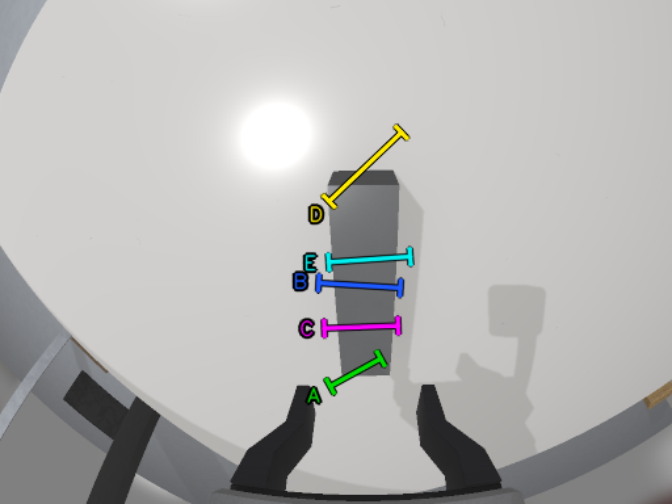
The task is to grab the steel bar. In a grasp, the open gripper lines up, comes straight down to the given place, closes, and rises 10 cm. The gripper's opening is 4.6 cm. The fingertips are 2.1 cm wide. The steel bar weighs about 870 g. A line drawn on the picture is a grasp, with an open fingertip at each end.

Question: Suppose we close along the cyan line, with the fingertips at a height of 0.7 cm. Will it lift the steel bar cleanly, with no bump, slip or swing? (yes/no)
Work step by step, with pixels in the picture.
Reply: Open fingertips: (328, 262) and (410, 256)
Way in: clear.
The fingers overlap it by 2.3 cm from their tips.
Width at the pads: 3.1 cm
Once gripped, the pads press on it head-on.
Weight: about 870 g
Center of mass: (364, 284), 1.1 cm horizontally from the middle of where it's gripped
The pads can hold that.
Answer: yes
